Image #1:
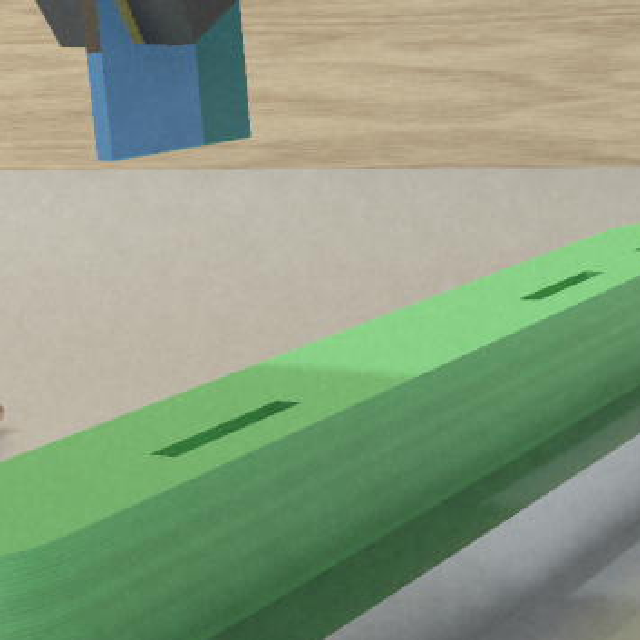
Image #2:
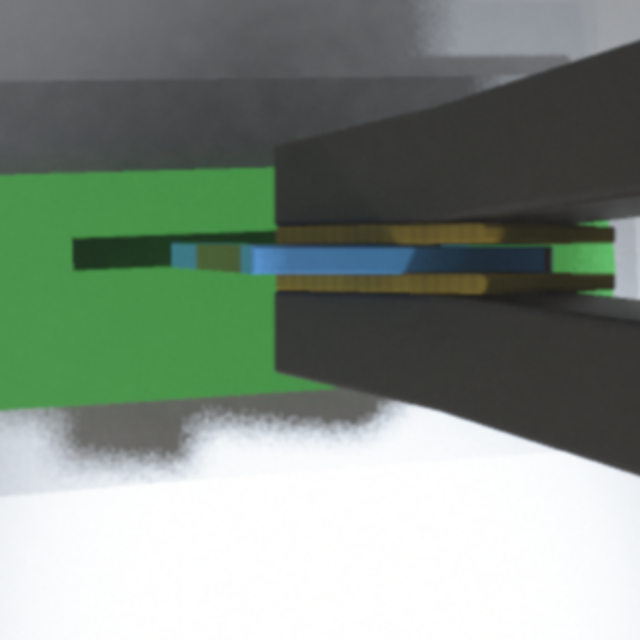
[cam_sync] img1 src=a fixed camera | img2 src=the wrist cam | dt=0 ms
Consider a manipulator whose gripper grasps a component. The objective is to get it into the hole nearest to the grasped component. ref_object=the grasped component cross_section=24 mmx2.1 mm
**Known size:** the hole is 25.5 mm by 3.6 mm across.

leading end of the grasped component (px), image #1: [178, 149]
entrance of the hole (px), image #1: [228, 427]
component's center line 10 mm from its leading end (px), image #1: [169, 56]
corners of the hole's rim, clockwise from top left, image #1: [149, 454], [276, 400], [301, 402], [175, 457]
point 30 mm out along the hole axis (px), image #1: [207, 169]
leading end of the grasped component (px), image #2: [299, 255]
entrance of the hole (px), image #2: [188, 249]
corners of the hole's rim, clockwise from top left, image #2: [71, 237], [299, 229], [300, 261], [73, 271]
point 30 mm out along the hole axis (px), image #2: [251, 248]
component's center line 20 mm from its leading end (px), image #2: [361, 257]
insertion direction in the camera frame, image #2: [-0.29, 0.00, 0.96]
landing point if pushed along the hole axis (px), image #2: [223, 256]
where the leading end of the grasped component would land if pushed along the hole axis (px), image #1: [203, 435]

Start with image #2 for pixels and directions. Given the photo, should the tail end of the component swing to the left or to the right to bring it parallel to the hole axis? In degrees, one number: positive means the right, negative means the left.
0

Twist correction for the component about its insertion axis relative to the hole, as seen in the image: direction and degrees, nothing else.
counterclockwise 2°

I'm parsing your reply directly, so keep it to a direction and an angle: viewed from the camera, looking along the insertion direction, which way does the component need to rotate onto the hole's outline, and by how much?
counterclockwise 2°

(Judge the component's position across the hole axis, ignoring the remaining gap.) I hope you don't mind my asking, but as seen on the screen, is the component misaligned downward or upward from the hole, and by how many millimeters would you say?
Downward, 0.7 mm

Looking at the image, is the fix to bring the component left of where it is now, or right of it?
The fix is to bring it left.

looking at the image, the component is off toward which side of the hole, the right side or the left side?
the right side

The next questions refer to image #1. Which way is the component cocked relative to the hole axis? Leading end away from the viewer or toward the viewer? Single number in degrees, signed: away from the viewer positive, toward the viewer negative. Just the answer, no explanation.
-1
